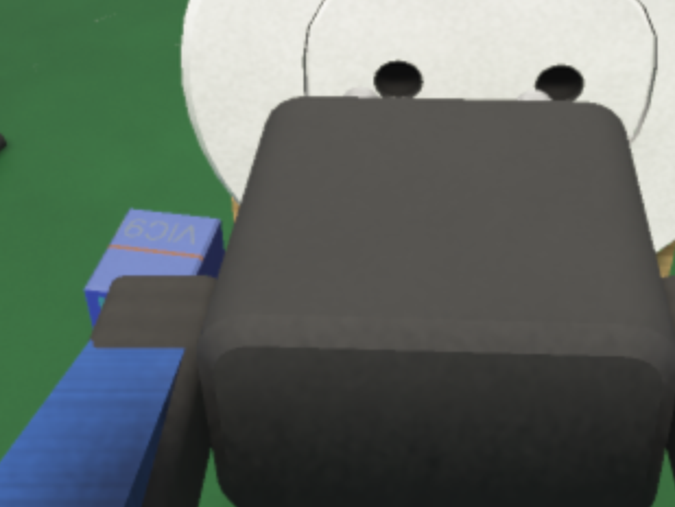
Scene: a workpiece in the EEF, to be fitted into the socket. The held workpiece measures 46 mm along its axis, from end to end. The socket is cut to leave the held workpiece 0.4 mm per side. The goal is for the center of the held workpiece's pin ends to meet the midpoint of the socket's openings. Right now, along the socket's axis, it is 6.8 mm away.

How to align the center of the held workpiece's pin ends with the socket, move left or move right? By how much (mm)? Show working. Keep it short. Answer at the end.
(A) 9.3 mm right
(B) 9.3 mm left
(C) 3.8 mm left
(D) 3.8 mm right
Tip at [446, 102], socket at [478, 83]
Gap along the axis ≈ 6.8 mm
Pushed straight in, it lands at [445, 69]
Its miss has a component of 32.4 px left
Scale that way ≈ 8.54 px/mm
Offset = 32.4 / 8.54 = 3.8 mm
Final answer: D
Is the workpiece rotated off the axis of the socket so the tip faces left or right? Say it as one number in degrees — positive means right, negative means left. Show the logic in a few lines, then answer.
Tip at [446, 102]
30 mm back along its center line: [440, 291]
If it were straight, that would be at [452, 303]
The difference has a component of 11.3 px left
At about 11.63 px/mm, that's 11.3 / 11.63 = 1.0 mm
Its back end leans asin(1.0 / 30) = 2° that way, so its tip points right
Final answer: 2
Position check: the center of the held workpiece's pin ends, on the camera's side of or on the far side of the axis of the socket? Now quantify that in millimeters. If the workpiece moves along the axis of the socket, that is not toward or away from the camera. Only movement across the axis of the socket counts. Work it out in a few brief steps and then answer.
Tip at [446, 102], socket at [478, 83]
Gap along the axis ≈ 6.8 mm
Pushed straight in, it lands at [445, 69]
Its miss has a component of 16.1 px towards the camera
Scale that way ≈ 7.09 px/mm
Offset = 16.1 / 7.09 = 2.3 mm
Final answer: camera's side, 2.3 mm
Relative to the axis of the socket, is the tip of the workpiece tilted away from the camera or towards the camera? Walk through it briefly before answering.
If it were straight, the workpiece would be seen about 35° from end-on
It's seen about 33° from end-on
Its back end leans 35 - 33 = 2° towards the camera, so its tip points away from the camera
Final answer: away
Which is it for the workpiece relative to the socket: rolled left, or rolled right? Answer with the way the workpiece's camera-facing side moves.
left
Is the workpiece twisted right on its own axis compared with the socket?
no
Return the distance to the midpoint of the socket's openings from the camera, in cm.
11.8 cm
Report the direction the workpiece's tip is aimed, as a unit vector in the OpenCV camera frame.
[0.04, -0.53, 0.85]
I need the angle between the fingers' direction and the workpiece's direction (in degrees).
2°
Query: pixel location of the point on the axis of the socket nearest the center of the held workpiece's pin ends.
[481, 117]
